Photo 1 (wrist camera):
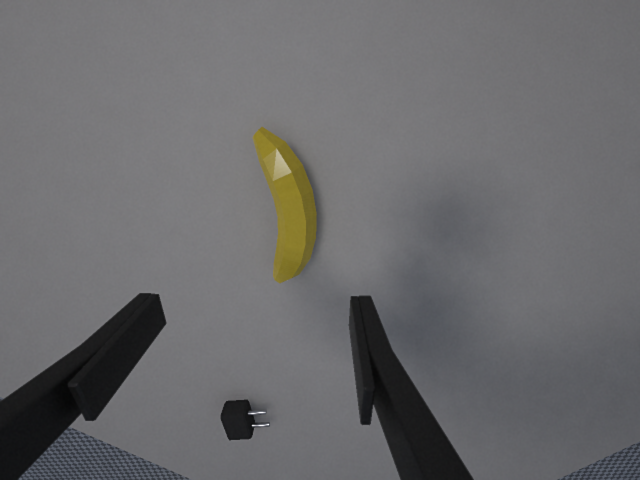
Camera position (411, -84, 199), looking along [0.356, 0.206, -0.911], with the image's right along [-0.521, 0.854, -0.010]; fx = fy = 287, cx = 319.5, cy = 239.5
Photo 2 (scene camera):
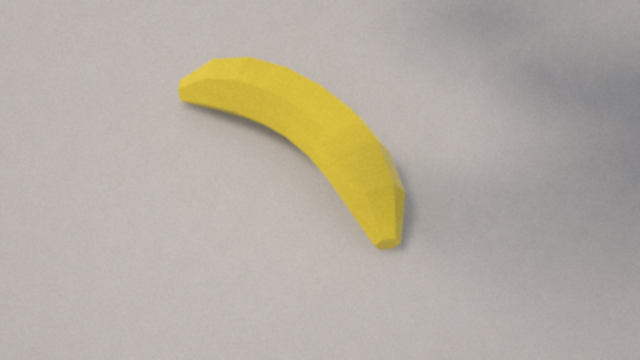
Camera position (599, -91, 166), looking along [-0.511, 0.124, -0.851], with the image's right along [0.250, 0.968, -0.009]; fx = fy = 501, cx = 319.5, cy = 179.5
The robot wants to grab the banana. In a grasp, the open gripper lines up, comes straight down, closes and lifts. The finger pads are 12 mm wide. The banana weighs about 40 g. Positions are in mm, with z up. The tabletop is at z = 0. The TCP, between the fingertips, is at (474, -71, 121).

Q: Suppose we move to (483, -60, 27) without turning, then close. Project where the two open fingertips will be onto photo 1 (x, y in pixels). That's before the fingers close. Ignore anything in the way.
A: (249, 234) and (344, 235)

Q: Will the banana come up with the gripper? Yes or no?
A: No
